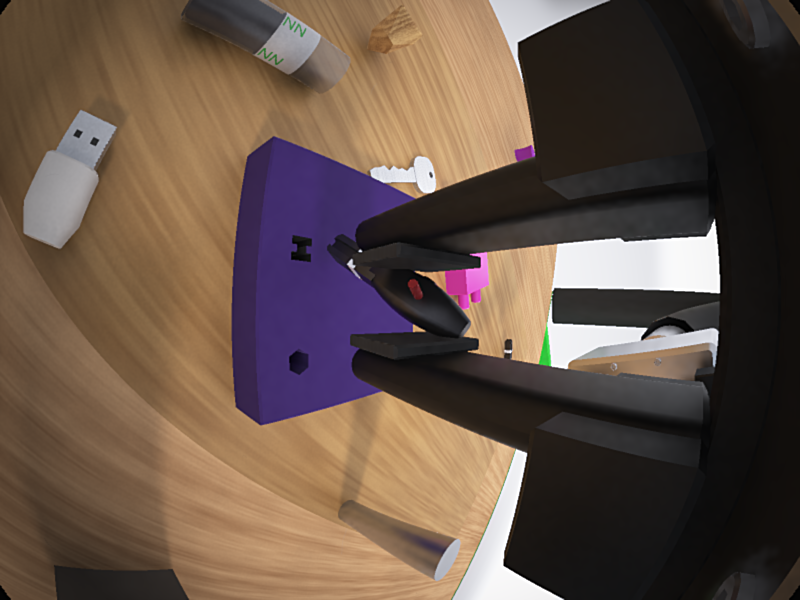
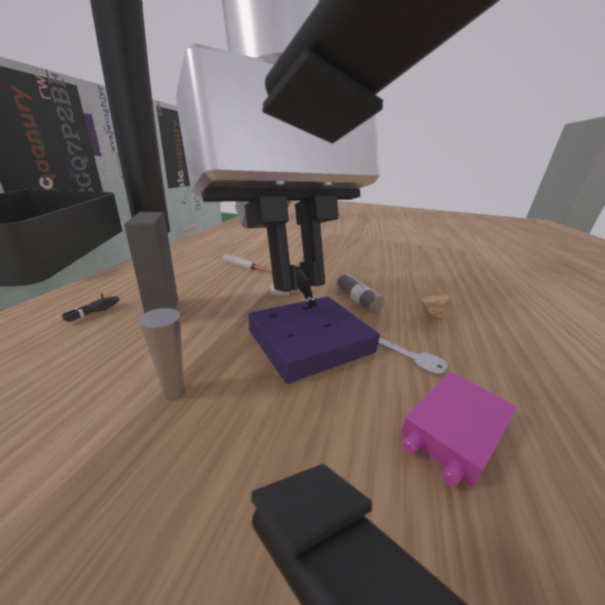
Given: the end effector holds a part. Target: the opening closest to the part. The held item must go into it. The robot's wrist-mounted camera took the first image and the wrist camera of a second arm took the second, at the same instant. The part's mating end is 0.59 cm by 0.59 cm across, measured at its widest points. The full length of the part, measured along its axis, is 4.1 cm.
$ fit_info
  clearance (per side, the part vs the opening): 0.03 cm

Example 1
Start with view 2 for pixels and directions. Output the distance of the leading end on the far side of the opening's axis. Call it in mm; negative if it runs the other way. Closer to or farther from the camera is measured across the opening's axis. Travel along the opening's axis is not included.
-5.1
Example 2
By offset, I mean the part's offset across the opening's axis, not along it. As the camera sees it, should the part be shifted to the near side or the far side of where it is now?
the far side
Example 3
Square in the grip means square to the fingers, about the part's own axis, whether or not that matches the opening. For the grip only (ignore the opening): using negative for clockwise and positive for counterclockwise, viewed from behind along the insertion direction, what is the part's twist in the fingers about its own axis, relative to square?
-26°
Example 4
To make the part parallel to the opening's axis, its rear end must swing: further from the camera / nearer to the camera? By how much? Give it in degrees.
further, 23°
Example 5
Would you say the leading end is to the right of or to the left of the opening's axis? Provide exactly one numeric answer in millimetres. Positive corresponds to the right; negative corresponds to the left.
5.0
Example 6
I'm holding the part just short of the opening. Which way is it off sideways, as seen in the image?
Right.
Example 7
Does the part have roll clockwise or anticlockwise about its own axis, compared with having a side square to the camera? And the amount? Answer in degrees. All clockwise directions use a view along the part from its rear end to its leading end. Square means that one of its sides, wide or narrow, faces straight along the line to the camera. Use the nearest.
Can't tell exactly from this view: somewhere between 45° clockwise and 17° anticlockwise. A closer look or another angle would help.
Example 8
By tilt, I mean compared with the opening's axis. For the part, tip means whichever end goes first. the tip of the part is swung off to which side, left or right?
right
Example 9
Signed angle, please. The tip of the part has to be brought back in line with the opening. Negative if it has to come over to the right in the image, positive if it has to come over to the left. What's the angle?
21°
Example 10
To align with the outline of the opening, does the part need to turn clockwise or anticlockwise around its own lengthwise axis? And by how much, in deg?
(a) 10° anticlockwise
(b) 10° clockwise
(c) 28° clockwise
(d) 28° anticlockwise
d
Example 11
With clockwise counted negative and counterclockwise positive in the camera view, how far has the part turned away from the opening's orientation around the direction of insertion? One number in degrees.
-28°
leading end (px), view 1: x=334, y=245
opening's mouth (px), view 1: x=301, y=248
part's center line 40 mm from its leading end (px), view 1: x=460, y=328
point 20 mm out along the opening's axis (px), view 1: x=354, y=239
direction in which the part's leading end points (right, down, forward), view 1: [-0.74, -0.51, 0.43]
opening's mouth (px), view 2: x=307, y=308
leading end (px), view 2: x=313, y=305
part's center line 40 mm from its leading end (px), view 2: x=296, y=269
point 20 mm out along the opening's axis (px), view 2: x=309, y=285
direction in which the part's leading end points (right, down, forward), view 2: [0.32, 0.63, 0.71]
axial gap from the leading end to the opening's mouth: 5.3 mm
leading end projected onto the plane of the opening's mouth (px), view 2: x=313, y=311
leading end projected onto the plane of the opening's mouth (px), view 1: x=322, y=247
